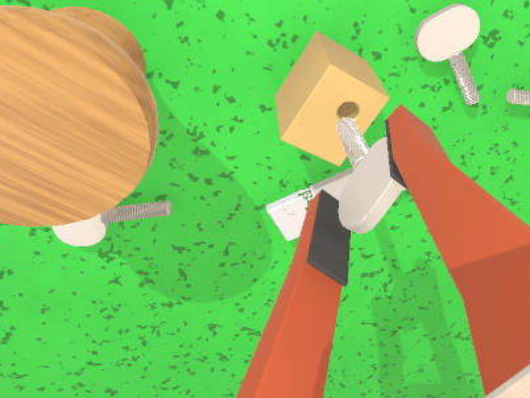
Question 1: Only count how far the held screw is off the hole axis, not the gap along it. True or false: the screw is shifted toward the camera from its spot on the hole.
False

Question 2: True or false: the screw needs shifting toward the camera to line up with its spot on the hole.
True

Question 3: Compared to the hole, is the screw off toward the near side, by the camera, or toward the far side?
Toward the far side, 1 mm.

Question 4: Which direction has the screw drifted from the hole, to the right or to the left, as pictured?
It has drifted to the left.

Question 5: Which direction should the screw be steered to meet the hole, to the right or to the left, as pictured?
It should be steered to the right.

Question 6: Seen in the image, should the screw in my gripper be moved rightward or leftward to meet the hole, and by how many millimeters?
Rightward, 2 mm

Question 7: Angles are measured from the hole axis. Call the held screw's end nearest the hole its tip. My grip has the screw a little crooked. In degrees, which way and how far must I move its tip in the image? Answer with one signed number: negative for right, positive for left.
-2°

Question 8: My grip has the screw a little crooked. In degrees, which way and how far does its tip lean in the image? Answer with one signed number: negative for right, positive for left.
2°

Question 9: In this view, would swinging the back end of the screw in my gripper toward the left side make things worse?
No

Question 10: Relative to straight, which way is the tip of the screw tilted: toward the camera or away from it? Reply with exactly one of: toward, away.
away

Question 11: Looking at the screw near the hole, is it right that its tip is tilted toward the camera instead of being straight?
No
